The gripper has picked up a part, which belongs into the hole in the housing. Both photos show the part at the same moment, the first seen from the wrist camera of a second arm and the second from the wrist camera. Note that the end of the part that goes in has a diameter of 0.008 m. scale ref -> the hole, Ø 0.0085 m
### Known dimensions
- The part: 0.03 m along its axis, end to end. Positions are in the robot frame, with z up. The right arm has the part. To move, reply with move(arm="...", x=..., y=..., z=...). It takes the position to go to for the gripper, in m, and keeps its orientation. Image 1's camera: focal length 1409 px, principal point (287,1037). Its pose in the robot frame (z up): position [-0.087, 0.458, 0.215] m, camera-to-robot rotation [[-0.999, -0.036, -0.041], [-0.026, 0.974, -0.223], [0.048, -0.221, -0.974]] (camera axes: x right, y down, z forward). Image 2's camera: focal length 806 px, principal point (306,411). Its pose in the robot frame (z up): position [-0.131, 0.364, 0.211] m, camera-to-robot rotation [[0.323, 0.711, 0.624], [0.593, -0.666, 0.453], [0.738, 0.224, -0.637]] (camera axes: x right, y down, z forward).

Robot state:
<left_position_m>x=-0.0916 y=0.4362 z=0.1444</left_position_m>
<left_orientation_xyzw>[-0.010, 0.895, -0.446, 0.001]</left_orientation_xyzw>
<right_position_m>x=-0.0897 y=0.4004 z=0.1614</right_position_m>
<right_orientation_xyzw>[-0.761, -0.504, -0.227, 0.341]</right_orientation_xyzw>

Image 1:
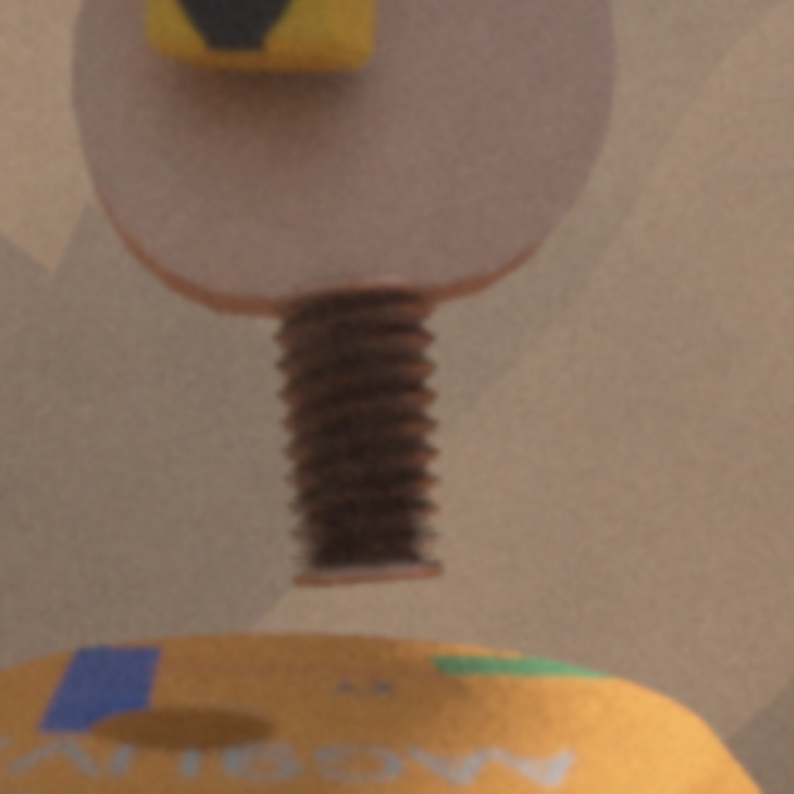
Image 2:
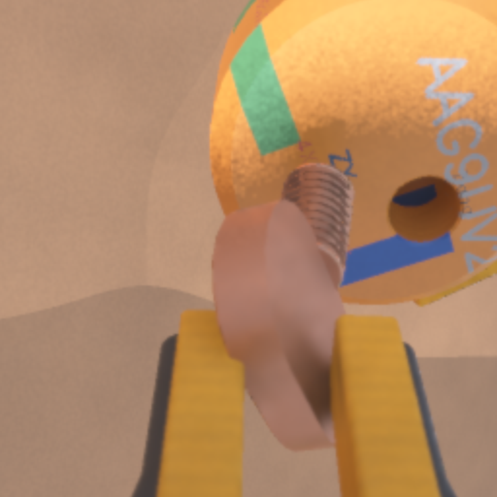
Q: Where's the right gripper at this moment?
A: x=-0.0897 y=0.4004 z=0.1614
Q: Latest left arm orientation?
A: [-0.010, 0.895, -0.446, 0.001]
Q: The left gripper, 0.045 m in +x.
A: move(arm="left", x=-0.0466, y=0.4362, z=0.1444)
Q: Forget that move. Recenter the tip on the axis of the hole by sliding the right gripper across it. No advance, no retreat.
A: move(arm="right", x=-0.0809, y=0.4073, z=0.1692)
